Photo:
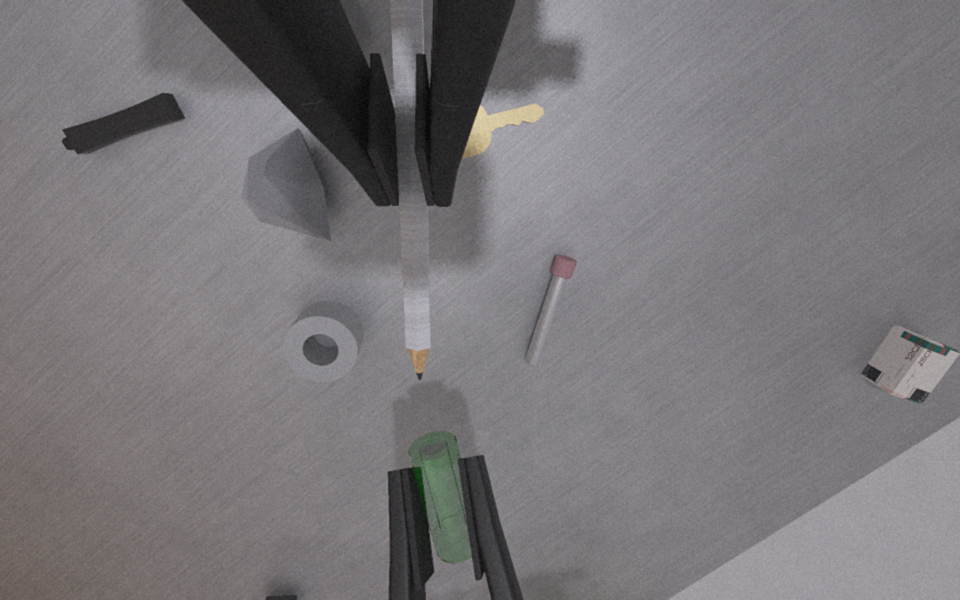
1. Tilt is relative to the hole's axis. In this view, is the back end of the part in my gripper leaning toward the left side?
No

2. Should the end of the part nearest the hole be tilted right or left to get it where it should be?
right

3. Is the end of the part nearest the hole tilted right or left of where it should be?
left

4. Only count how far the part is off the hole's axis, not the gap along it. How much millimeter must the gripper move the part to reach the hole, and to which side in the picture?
1.3 mm to the left

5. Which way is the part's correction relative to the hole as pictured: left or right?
Left

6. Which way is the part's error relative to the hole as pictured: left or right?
Right

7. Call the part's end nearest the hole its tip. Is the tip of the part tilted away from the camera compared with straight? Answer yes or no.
yes

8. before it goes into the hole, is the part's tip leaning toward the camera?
no

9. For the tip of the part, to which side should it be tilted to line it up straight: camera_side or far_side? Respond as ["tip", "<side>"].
["tip", "camera_side"]
